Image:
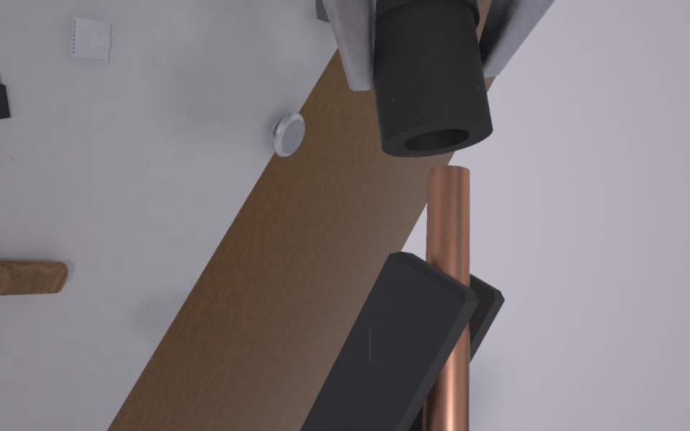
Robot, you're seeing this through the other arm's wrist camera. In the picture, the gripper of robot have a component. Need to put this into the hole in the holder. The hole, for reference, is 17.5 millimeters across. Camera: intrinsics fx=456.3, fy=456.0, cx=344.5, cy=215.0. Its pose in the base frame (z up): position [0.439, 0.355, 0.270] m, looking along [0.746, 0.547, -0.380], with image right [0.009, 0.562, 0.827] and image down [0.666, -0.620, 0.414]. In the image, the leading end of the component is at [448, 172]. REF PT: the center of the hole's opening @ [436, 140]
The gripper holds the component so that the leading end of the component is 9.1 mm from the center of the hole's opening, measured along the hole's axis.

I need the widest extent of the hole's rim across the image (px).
67 px
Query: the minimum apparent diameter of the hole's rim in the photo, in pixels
19 px
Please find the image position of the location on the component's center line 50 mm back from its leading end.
[446, 373]
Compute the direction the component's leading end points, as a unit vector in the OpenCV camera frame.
[0.06, -0.98, 0.21]
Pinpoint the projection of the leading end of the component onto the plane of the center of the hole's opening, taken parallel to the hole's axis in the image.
[443, 138]
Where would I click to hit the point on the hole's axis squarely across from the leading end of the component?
[441, 173]
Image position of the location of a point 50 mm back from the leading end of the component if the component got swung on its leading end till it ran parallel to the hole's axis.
[479, 371]
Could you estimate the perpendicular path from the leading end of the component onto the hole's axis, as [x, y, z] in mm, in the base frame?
[1.1, -0.6, -1.7]
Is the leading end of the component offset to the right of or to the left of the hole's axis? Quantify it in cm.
Right, 0.20 cm
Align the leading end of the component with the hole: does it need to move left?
Yes
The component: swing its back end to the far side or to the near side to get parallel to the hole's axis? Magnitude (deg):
Far side, 6°
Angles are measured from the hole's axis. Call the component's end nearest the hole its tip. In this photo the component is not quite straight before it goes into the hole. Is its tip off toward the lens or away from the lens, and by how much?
Away from the lens, 6°
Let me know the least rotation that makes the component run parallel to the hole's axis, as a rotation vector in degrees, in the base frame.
[-9, -2, 6]
